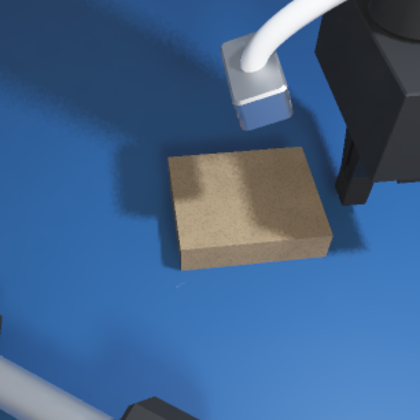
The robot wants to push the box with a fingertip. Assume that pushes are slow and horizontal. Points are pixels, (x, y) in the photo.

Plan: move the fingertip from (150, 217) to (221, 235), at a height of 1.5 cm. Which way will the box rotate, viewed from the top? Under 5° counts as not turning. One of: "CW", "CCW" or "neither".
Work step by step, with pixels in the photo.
In the photo, it goes mostly right.
The center of mass is at (244, 205).
The push's line passes below the center of mass.
Pushing right, below the center of mass, turns it counterclockwise.
Answer: CCW
